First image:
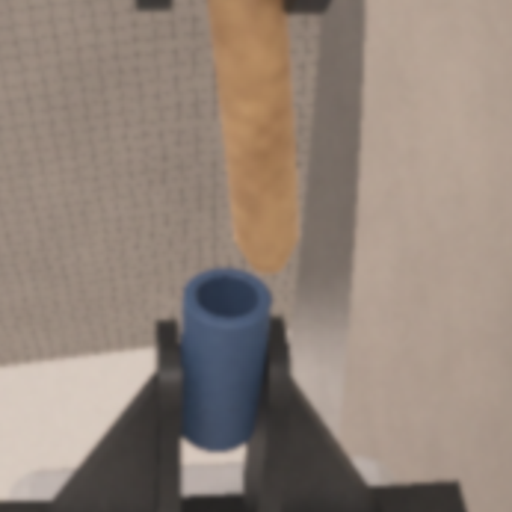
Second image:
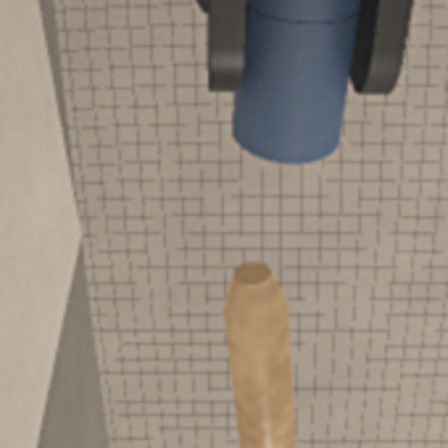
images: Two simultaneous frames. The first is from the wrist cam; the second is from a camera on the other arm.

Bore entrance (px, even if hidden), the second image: (285, 136)
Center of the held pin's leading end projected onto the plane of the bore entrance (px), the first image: (259, 338)
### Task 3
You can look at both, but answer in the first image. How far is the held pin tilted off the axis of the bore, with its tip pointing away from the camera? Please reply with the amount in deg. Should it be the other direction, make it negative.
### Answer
6.1
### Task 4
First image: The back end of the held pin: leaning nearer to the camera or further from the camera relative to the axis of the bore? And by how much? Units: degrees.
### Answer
Nearer, 6.1°
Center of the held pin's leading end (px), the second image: (252, 272)
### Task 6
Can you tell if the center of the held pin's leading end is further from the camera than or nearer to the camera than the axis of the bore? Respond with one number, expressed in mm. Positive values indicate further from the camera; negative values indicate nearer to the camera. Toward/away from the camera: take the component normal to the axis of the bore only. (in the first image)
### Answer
-7.4
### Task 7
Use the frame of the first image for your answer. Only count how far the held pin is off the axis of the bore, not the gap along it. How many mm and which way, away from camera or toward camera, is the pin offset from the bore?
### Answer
7.4 mm toward the camera.
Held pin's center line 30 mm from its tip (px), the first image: (250, 39)
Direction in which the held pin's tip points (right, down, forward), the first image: [0.18, 0.64, 0.75]
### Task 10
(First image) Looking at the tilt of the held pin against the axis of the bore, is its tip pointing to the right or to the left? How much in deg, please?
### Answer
Right, 7.4°
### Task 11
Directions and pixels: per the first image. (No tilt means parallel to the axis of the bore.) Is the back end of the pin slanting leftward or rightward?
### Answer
It slants leftward.
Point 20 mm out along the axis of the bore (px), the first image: (237, 166)
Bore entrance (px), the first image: (227, 294)
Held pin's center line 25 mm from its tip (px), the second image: (266, 430)
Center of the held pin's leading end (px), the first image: (268, 261)
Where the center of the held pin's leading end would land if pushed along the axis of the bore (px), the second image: (261, 178)
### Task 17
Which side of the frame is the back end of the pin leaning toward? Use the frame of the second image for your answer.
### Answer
Right
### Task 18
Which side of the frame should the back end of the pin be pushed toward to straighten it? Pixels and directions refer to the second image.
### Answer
Left
